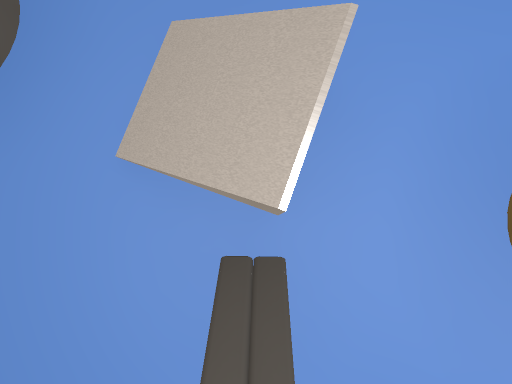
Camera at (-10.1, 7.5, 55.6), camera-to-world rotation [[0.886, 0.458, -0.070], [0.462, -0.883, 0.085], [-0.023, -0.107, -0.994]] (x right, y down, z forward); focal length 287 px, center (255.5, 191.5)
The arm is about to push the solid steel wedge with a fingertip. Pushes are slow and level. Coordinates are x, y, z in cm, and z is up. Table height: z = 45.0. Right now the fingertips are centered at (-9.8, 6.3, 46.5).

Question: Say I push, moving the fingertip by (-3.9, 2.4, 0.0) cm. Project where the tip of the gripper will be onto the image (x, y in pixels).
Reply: (181, 139)

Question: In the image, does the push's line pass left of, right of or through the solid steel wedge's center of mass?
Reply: Left of it

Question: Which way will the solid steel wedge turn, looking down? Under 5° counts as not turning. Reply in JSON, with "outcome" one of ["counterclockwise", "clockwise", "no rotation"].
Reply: {"outcome": "clockwise"}
